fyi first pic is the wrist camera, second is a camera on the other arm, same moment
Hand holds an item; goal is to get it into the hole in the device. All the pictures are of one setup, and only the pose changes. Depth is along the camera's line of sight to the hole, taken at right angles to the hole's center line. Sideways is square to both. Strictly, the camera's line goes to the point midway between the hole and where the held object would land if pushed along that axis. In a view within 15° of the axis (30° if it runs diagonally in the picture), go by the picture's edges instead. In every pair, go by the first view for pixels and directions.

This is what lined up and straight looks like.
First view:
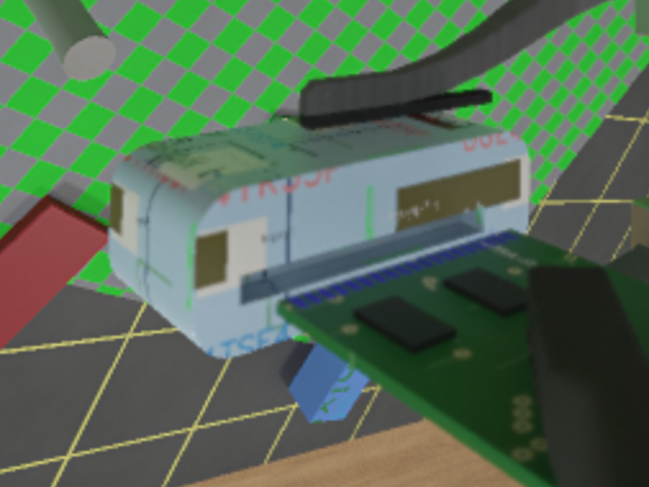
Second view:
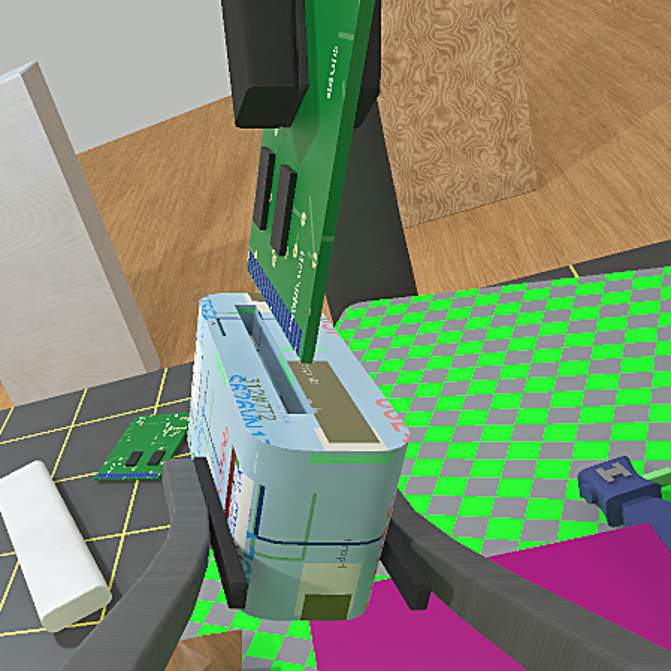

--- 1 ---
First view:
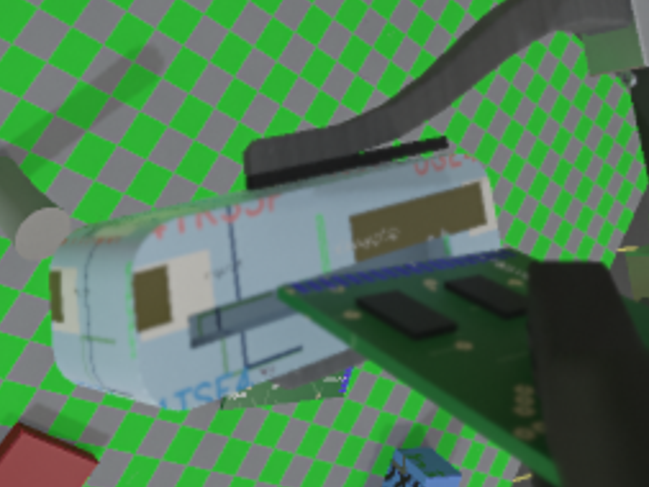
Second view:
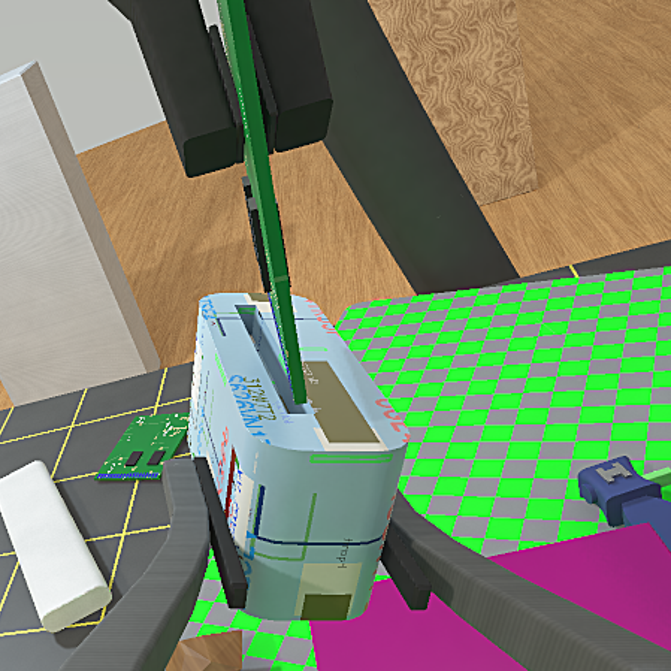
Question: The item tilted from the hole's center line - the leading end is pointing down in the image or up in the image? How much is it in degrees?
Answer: up, 16°
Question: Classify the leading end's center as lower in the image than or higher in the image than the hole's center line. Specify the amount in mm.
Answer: higher, 2.2 mm
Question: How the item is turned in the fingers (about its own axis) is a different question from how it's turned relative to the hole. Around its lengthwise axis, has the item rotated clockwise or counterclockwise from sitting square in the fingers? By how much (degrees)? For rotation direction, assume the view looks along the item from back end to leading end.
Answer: clockwise, 7°
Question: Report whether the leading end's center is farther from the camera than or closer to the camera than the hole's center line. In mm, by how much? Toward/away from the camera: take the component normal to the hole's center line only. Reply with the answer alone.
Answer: farther, 7.8 mm
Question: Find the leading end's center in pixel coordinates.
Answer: (404, 269)

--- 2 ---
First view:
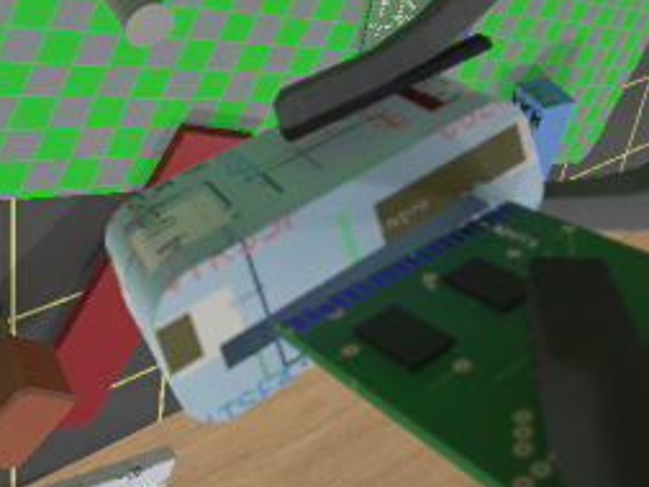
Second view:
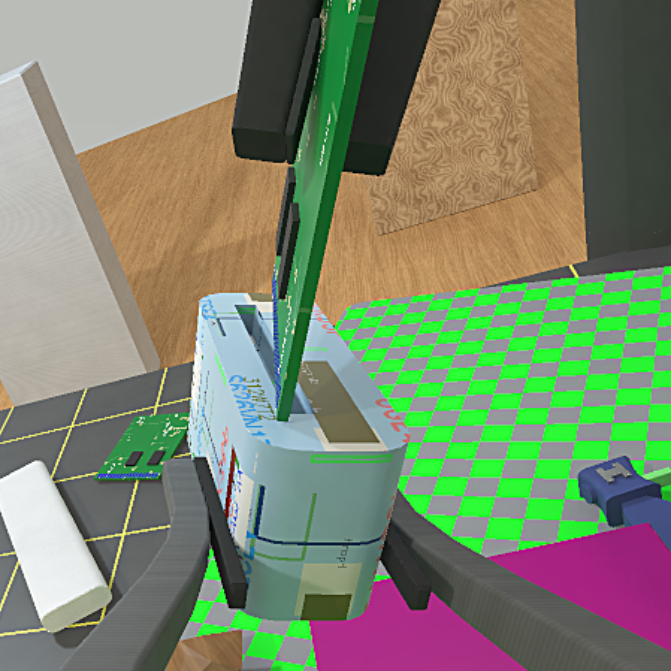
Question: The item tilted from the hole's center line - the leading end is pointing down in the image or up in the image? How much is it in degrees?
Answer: down, 8°
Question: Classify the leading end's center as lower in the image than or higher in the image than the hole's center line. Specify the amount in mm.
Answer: higher, 4.0 mm
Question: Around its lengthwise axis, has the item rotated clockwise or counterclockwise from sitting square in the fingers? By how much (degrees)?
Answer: counterclockwise, 11°
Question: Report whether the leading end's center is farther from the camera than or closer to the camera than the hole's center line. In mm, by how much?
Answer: farther, 1.9 mm
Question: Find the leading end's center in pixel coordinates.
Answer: (404, 260)

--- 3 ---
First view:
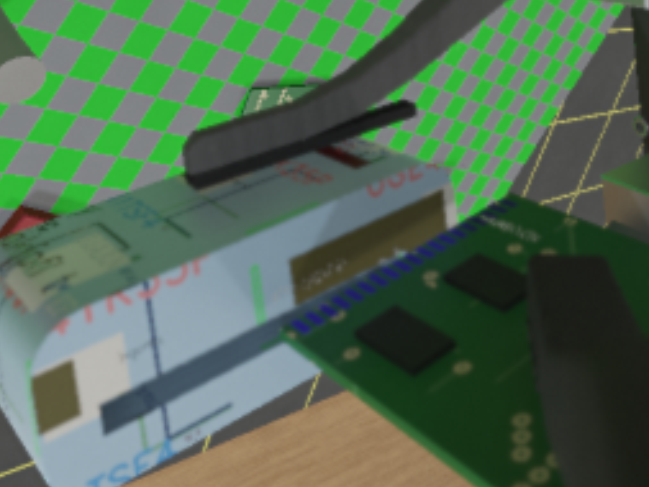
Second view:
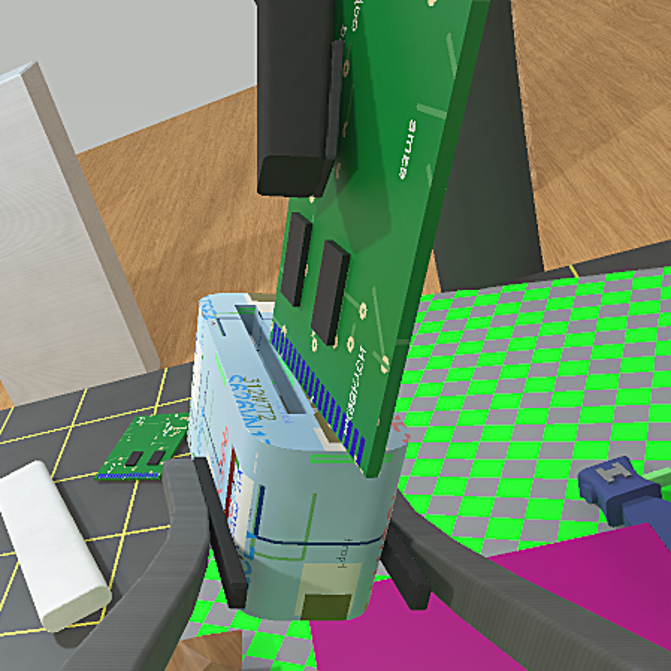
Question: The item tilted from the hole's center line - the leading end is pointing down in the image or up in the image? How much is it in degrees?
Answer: 0°
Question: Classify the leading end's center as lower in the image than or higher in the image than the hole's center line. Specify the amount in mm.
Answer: higher, 16.3 mm
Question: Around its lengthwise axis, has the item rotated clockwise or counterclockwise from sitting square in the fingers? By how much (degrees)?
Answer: counterclockwise, 13°
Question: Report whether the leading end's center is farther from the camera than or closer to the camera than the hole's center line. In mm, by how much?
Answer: farther, 12.5 mm
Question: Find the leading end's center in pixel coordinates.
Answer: (406, 258)

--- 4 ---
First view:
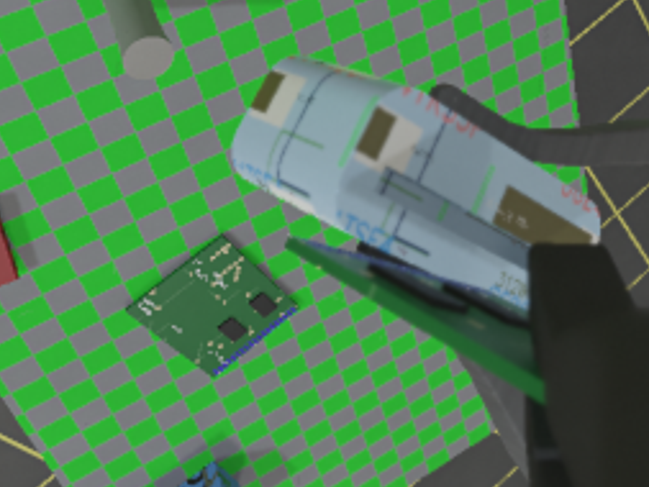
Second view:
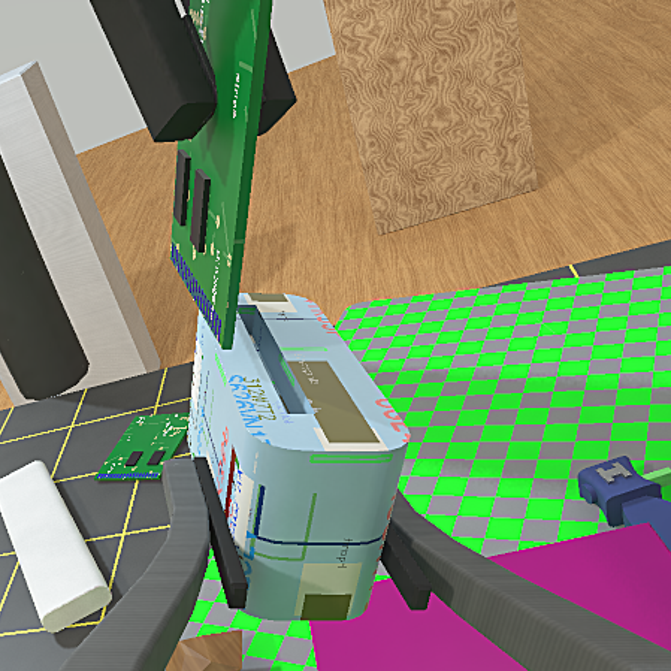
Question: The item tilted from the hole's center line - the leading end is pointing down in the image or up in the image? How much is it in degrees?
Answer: up, 1°
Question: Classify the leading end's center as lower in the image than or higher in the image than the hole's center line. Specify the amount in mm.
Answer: lower, 9.7 mm
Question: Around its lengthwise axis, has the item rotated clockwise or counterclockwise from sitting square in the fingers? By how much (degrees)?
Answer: clockwise, 26°
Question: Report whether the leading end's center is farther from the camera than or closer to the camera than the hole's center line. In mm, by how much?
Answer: closer, 14.8 mm
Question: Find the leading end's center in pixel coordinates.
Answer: (395, 270)
